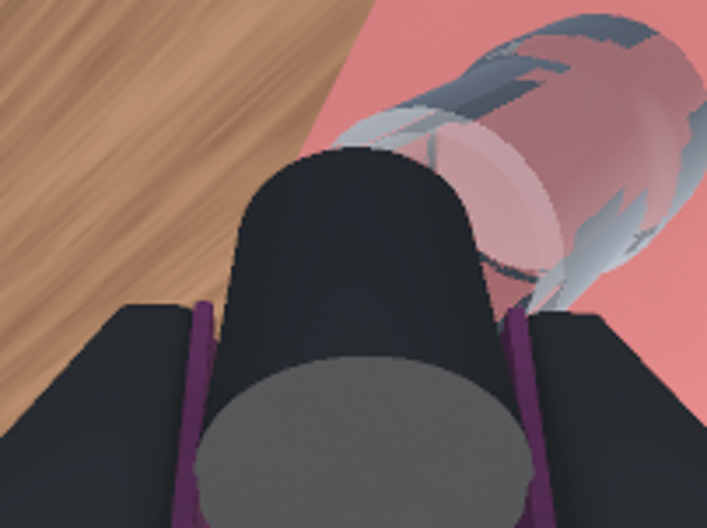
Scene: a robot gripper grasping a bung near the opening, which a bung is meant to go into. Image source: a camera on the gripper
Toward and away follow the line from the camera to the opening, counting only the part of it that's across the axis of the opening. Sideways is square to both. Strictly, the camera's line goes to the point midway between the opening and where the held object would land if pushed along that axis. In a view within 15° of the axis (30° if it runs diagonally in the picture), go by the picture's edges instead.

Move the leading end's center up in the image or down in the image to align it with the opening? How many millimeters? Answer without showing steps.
3.7 mm down
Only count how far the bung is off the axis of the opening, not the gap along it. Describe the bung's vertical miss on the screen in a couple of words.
Too far up
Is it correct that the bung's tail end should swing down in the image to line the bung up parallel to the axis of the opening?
No
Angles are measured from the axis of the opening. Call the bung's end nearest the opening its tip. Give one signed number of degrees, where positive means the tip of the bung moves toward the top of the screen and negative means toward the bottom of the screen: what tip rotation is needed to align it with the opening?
-31
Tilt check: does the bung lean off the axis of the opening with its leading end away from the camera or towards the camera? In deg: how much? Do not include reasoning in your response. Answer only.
13 deg away
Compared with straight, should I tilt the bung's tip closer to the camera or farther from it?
Closer to the camera.
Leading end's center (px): (354, 248)
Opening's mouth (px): (425, 248)
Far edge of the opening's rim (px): (345, 300)
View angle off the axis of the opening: 31 deg
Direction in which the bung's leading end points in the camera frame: [0.01, -0.59, 0.81]
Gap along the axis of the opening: 10.9 mm
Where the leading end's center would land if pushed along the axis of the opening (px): (405, 217)
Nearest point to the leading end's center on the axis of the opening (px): (376, 282)
